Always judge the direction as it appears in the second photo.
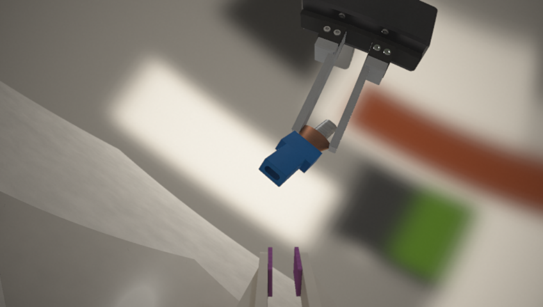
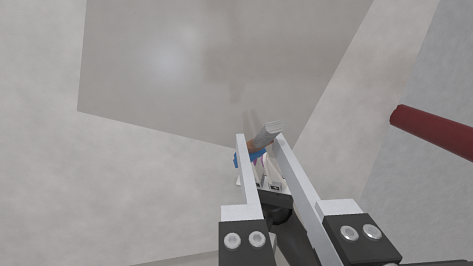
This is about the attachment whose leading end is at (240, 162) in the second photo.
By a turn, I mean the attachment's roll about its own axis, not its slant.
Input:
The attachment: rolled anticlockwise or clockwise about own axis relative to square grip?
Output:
Anticlockwise
